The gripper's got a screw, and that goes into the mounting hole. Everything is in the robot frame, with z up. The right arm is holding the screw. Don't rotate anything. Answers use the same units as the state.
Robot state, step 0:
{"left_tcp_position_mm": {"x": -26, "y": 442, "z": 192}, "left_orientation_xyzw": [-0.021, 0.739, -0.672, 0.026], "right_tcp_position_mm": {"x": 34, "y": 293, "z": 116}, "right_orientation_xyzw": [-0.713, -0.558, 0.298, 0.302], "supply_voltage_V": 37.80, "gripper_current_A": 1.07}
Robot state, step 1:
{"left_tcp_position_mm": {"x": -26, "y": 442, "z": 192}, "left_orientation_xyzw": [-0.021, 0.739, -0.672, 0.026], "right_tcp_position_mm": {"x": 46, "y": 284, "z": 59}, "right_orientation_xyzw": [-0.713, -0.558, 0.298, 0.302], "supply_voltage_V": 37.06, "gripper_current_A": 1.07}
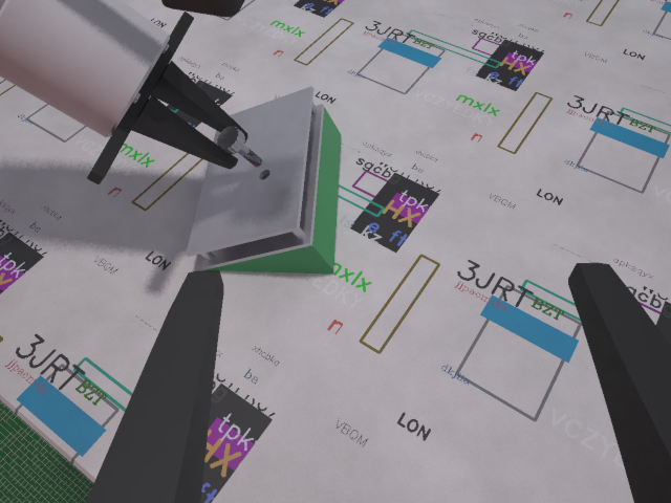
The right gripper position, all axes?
{"x": 46, "y": 284, "z": 59}
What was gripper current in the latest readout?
1.07 A
